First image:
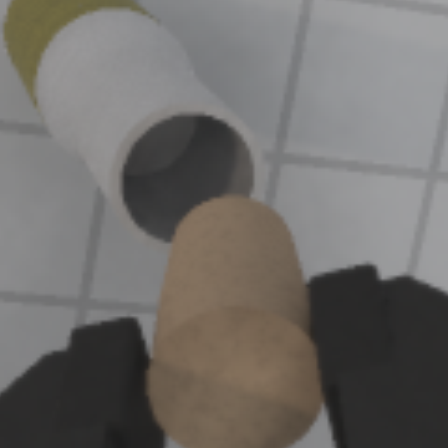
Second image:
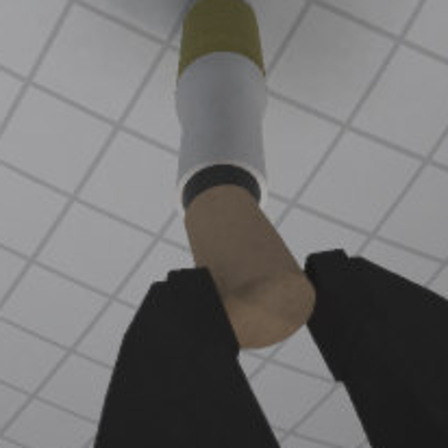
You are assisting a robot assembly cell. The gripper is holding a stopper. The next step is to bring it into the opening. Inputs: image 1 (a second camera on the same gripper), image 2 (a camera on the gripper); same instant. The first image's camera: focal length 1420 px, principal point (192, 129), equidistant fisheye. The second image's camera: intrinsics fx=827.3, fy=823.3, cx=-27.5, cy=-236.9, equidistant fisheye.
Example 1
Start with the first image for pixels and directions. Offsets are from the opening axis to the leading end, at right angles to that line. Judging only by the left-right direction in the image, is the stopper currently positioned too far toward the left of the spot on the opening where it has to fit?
No
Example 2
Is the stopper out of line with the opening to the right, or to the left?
right
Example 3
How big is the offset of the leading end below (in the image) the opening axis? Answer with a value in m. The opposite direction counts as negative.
+0.0043
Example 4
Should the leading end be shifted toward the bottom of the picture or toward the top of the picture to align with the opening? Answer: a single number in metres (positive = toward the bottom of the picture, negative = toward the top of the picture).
-0.0043
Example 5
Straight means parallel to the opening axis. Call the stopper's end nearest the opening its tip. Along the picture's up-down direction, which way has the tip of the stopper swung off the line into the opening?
Upward
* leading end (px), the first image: (232, 253)
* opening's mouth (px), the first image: (188, 179)
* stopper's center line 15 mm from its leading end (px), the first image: (234, 317)
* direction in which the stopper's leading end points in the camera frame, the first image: [0.01, -0.33, 0.95]
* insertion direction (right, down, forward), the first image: [-0.23, -0.25, 0.94]
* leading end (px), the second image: (220, 215)
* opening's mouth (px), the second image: (221, 197)
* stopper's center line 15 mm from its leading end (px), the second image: (242, 262)
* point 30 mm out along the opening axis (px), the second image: (218, 291)
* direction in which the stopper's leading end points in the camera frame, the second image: [0.02, -0.03, 1.00]
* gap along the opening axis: 0.0133 m
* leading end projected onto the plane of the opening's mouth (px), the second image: (220, 177)
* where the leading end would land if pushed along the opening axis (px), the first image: (203, 214)
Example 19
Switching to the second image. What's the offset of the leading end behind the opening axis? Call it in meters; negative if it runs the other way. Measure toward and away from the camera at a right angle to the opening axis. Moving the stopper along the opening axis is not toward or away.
-0.0046
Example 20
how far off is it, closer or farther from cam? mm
closer, 4.6 mm
